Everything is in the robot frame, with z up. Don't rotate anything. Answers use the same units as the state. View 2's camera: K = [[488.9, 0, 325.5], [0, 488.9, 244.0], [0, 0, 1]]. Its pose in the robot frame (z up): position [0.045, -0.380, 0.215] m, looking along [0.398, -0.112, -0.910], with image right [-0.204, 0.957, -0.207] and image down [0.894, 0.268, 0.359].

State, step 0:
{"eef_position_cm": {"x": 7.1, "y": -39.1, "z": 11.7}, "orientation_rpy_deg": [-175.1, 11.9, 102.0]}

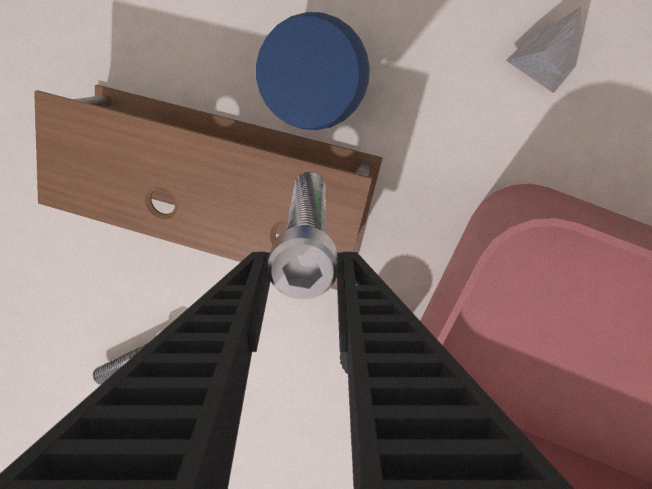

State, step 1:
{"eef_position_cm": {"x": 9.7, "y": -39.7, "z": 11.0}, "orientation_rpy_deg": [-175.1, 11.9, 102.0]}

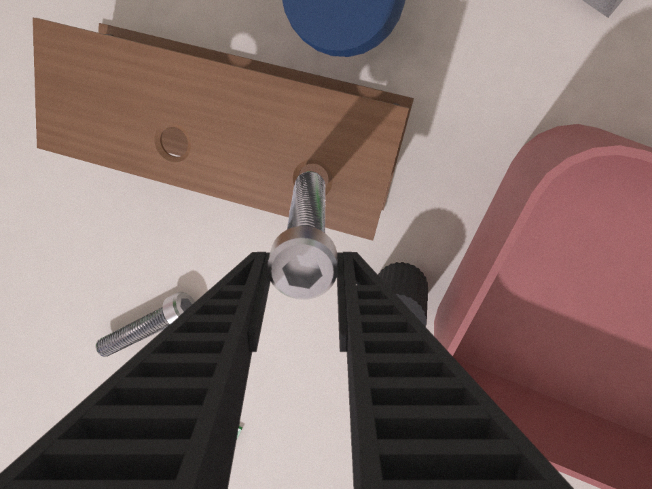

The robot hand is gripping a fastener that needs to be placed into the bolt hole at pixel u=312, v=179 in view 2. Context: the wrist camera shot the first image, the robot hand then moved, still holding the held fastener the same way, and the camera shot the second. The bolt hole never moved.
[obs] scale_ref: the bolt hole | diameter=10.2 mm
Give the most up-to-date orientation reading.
[-175.1, 11.9, 102.0]

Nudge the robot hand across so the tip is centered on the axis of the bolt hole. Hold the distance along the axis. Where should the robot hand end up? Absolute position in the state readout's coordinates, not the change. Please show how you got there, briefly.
Now at {"x": 9.7, "y": -39.7, "z": 11.0}
Move by {"x": -0.1, "y": 0.0, "z": 0.0}
x: 9.7 - 0.1 = 9.6
y: -39.7 + 0.0 = -39.7
z: 11.0 + 0.0 = 11.0
Answer: {"x": 9.6, "y": -39.7, "z": 11.0}

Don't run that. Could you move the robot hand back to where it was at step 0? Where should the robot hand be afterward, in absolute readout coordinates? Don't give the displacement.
{"x": 7.1, "y": -39.1, "z": 11.7}
